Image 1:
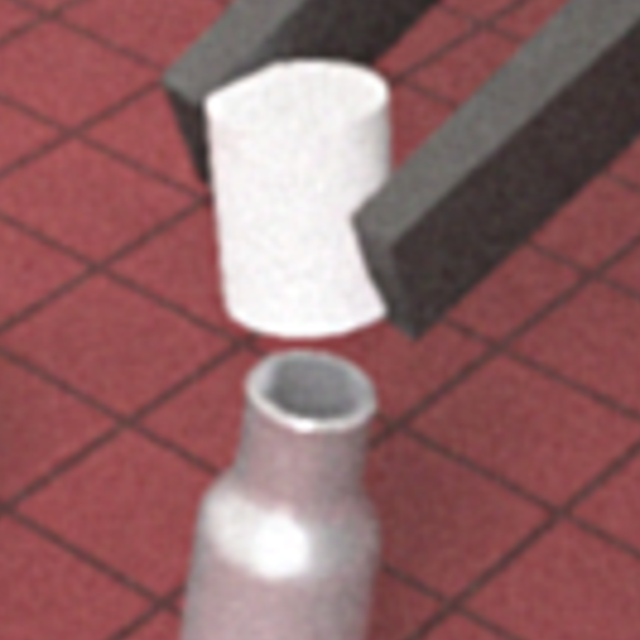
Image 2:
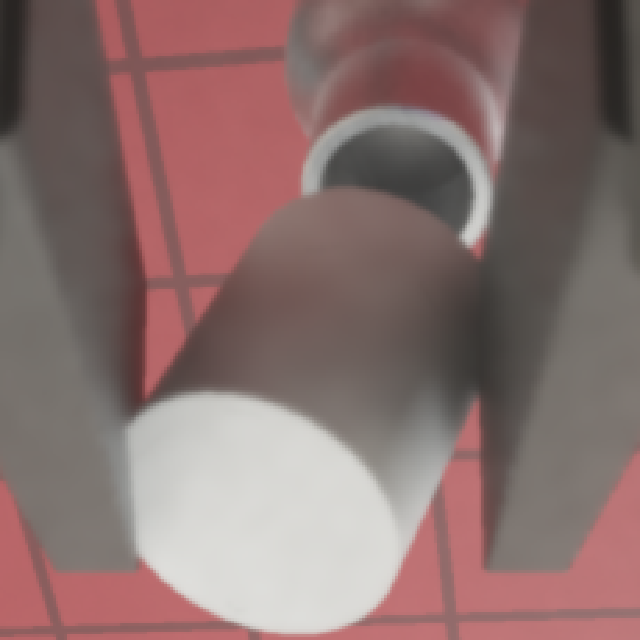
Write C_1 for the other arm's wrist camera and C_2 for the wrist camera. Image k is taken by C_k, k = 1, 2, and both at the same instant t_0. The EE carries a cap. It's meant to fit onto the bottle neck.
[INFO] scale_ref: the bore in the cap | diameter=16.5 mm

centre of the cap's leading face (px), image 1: (312, 296)
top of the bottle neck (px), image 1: (312, 388)
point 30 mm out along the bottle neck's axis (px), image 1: (348, 169)
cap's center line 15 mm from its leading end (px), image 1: (302, 175)
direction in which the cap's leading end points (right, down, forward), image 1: [0.13, 0.91, 0.40]
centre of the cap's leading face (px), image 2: (371, 305)
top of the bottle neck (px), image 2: (396, 196)
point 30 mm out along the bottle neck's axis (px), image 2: (366, 432)
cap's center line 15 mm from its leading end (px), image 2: (301, 430)
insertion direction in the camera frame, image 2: [0.10, -0.68, 0.73]
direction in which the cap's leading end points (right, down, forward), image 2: [0.33, -0.67, 0.67]
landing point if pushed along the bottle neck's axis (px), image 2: (383, 212)
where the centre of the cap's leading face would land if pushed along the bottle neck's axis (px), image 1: (297, 388)
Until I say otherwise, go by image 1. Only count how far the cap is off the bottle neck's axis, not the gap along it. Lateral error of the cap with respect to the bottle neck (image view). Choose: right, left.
Left
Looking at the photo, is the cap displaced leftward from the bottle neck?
Yes
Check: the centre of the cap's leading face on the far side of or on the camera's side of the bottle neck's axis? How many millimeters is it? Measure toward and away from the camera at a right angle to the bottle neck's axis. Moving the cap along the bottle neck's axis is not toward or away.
0.6 mm to the camera's side
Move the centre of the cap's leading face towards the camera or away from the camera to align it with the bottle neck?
away
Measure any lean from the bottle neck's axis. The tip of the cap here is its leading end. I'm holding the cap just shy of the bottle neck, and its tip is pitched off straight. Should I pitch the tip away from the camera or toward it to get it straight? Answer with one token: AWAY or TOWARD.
AWAY
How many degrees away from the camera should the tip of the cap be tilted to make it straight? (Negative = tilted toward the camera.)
7°
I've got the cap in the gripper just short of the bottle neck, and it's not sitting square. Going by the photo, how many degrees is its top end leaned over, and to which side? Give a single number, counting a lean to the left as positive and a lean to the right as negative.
12°
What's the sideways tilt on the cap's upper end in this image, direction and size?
Left, 12°
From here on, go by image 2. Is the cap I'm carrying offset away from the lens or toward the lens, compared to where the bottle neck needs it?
It's offset away from the lens.
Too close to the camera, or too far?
Too far.
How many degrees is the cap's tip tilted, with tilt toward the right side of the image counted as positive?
13°
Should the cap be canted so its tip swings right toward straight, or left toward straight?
Left
